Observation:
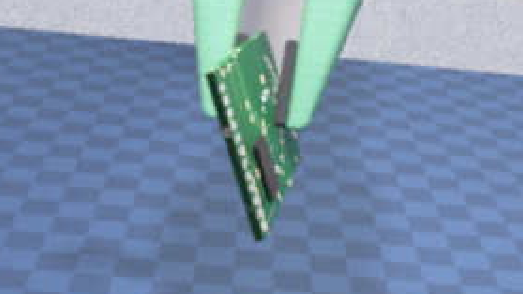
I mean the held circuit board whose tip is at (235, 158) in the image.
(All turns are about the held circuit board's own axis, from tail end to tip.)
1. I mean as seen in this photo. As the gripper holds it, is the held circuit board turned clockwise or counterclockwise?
Counterclockwise
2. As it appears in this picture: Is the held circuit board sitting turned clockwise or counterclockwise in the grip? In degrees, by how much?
Counterclockwise, 22.9°
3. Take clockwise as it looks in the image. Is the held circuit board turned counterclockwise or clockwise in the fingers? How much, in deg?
Counterclockwise, 22.9°
